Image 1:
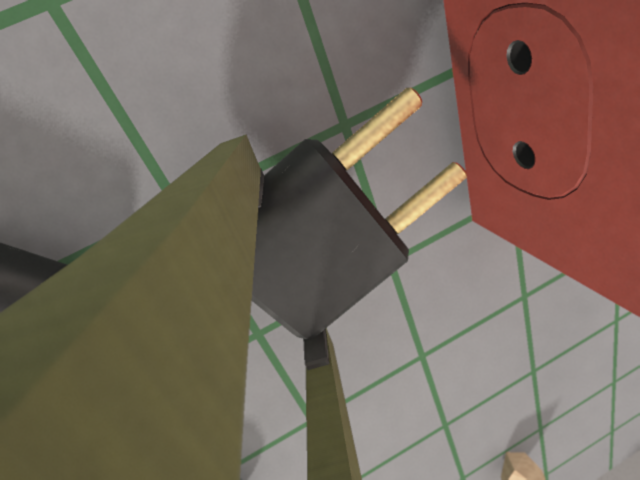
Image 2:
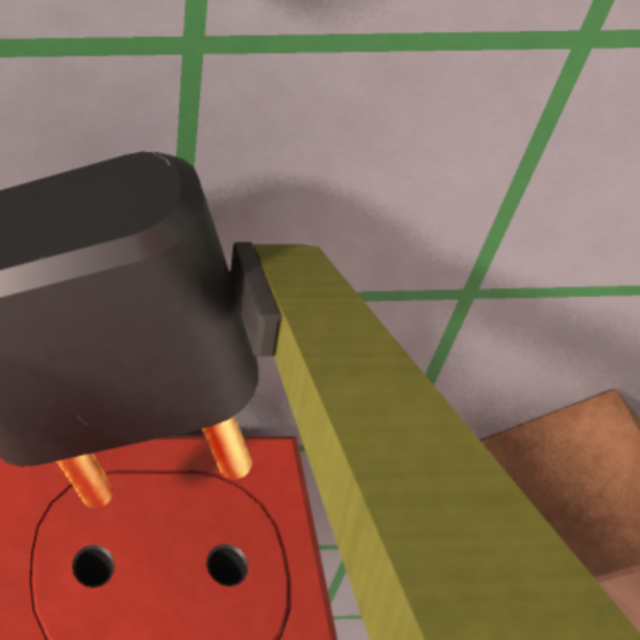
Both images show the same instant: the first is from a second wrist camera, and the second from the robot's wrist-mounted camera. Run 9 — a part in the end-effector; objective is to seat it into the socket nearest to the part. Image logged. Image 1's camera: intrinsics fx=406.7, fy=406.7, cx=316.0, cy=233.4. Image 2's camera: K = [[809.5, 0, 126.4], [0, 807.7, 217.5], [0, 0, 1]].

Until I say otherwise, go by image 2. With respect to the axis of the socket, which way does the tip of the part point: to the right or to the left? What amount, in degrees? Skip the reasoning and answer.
right, 21°
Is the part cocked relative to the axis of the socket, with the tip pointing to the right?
yes
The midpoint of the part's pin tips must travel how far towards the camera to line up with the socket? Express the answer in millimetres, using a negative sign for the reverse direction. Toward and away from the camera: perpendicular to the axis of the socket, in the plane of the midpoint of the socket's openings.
5
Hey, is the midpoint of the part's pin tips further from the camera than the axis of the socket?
yes
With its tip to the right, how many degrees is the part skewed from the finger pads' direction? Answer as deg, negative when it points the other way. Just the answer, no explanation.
20
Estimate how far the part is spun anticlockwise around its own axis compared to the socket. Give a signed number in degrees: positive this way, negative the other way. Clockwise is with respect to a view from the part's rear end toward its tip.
1
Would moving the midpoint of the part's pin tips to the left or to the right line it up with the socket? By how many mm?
right, 1 mm
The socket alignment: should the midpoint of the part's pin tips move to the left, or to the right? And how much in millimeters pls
right, 1 mm
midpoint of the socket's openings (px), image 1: [521, 109]
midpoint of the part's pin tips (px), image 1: [439, 134]
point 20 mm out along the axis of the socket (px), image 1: [430, 150]
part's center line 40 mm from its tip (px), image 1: [286, 264]
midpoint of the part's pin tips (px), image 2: [166, 480]
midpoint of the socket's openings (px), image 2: [160, 565]
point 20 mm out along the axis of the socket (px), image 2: [173, 498]
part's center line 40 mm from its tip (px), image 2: [61, 277]
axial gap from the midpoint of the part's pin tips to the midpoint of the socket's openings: 15 mm
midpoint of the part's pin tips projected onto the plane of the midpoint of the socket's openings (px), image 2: [157, 529]
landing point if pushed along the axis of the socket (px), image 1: [501, 106]
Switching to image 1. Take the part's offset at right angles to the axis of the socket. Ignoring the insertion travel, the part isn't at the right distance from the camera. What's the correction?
Bring it closer to the camera.
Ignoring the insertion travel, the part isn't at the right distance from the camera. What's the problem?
It's too far from the camera.
